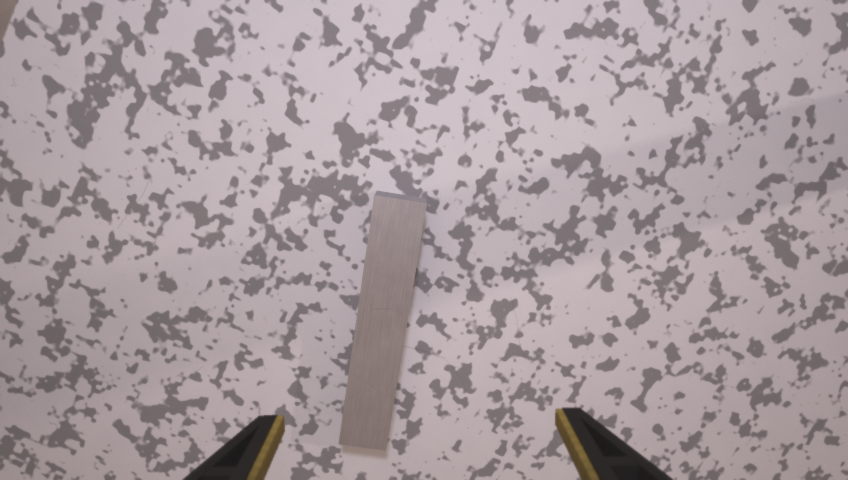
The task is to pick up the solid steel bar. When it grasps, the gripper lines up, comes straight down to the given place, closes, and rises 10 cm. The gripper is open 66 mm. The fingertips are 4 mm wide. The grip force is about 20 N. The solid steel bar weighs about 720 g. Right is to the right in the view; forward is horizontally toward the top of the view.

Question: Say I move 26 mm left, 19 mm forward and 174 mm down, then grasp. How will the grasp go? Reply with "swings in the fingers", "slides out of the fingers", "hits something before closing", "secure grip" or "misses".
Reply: swings in the fingers

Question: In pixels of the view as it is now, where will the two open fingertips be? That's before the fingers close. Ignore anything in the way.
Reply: (311, 221) and (428, 219)
